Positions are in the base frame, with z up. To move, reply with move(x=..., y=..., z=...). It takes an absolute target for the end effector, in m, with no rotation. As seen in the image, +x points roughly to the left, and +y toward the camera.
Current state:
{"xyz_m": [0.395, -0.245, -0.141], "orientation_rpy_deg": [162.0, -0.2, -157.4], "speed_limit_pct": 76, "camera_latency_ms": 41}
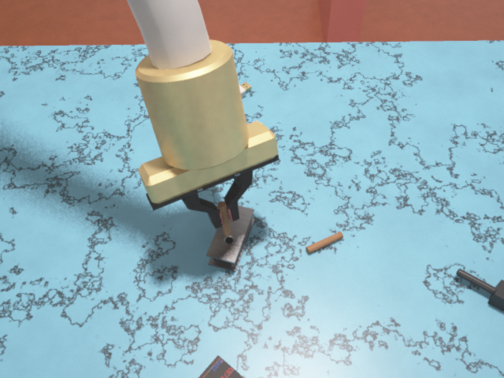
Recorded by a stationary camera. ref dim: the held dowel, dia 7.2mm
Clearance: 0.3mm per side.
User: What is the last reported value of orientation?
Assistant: [162.0, -0.2, -157.4]

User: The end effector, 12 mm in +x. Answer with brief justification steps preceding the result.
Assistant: Now at [0.395, -0.245, -0.141]
Move by [0.012, 0.000, 0.000]
x: 0.395 + 0.012 = 0.407
y: -0.245 + 0.000 = -0.245
z: -0.141 + 0.000 = -0.141
So: move(x=0.407, y=-0.245, z=-0.141)
